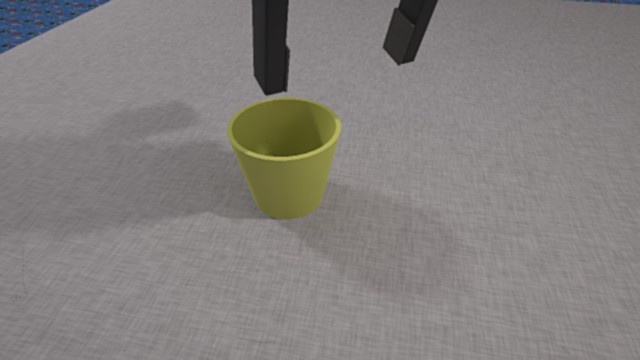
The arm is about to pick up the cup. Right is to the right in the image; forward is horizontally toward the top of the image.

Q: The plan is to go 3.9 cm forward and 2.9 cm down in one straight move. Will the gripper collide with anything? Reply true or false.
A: false
